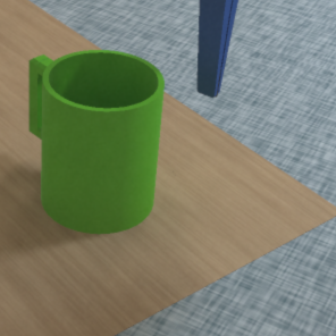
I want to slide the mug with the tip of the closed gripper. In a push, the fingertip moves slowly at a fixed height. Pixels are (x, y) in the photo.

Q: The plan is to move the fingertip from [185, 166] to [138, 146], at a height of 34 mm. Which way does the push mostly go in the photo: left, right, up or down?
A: left

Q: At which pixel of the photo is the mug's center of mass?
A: [93, 143]

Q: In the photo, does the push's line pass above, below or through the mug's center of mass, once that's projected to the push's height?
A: Above it

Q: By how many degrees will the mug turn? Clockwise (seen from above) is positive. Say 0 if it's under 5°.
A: -12
